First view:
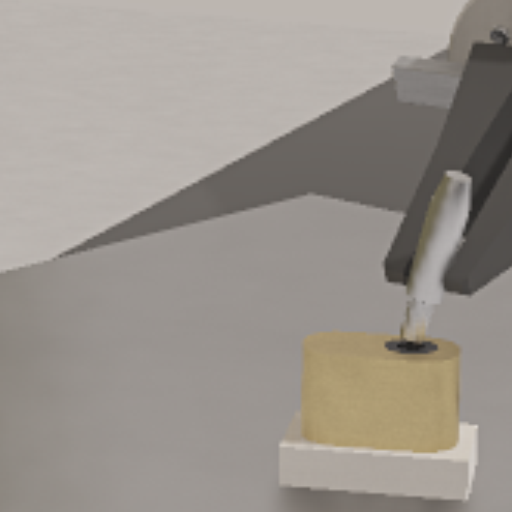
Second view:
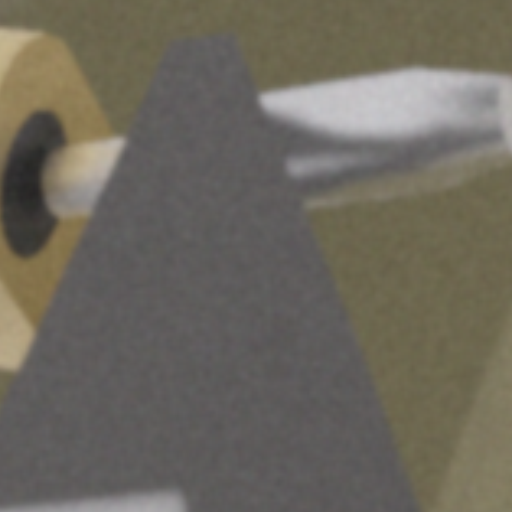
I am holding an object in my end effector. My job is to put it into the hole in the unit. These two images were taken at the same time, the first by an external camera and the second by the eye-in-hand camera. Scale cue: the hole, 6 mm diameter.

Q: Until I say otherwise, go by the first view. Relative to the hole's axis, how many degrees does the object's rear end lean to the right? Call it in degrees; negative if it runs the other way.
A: 14
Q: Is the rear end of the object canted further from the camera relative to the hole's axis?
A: no
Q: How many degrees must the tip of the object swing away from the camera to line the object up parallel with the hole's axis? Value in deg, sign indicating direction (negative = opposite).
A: -8
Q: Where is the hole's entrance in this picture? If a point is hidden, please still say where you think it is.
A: (411, 346)
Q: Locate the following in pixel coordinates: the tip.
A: (410, 339)
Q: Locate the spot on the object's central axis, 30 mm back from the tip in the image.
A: (446, 217)
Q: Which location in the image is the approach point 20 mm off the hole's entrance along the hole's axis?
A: (412, 258)
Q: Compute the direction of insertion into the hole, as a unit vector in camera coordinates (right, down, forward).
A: [0.00, 0.99, 0.11]
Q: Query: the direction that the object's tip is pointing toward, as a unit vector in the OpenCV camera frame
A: [-0.22, 0.94, 0.27]
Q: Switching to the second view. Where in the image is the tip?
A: (54, 184)
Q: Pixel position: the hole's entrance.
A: (35, 183)
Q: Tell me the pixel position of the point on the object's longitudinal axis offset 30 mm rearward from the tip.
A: (387, 135)
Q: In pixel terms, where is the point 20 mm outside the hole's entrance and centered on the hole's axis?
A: (265, 212)
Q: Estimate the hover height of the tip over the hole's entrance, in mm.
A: 1.6 mm
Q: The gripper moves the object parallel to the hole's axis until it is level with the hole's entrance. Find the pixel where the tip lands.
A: (36, 181)
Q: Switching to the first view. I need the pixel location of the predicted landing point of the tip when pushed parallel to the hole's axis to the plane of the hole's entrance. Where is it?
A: (410, 346)
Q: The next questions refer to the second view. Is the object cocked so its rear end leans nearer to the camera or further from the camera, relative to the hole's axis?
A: nearer
